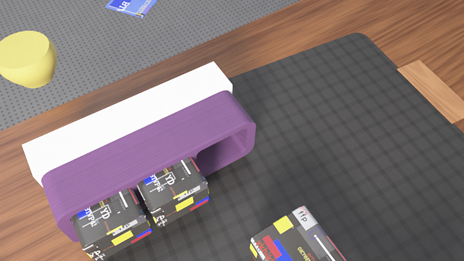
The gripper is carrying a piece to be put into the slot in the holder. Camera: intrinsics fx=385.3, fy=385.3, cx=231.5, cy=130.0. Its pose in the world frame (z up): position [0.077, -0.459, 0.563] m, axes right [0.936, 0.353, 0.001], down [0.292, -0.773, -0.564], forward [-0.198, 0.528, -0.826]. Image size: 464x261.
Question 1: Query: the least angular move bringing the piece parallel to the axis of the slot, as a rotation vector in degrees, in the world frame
[0, 0, 0]

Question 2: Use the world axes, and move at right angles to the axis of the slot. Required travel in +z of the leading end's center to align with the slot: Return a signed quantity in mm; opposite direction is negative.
0

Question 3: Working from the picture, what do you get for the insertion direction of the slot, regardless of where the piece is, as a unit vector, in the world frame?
[-0.79, 0.61, 0.00]

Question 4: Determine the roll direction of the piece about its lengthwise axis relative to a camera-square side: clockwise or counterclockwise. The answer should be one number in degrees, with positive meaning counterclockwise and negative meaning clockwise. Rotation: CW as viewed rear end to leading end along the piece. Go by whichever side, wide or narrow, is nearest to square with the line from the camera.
-16

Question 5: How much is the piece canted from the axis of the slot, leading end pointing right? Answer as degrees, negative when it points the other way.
0

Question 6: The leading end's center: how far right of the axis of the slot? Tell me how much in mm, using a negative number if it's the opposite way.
0

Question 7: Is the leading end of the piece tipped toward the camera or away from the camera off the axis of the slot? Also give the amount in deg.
0 degrees

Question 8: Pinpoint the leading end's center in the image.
(276, 228)

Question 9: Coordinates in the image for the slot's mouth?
(222, 152)

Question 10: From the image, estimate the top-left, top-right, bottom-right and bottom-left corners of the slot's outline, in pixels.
(196, 153), (247, 126), (246, 151), (199, 175)

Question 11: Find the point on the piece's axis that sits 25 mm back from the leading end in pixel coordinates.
(296, 257)

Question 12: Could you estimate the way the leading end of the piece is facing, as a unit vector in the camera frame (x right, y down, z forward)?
[-0.52, -0.70, 0.48]

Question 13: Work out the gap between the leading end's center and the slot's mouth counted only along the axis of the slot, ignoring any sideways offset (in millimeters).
78 mm

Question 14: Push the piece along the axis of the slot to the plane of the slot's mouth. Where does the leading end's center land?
(222, 152)
